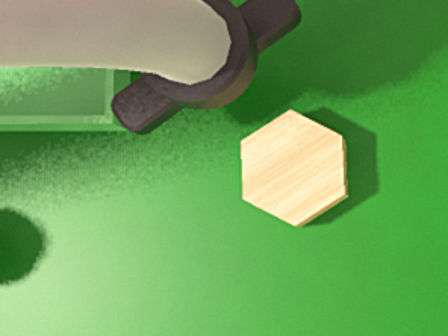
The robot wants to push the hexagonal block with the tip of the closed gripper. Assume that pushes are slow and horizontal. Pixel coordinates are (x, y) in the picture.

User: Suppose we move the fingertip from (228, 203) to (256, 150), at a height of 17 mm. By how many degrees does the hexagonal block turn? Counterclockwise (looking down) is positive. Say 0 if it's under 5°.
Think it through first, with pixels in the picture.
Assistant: In the picture, it goes mostly up.
The center of mass is at (295, 169).
The push's line passes left of the center of mass.
Pushing up, left of the center of mass, turns it clockwise.
Answer: -20
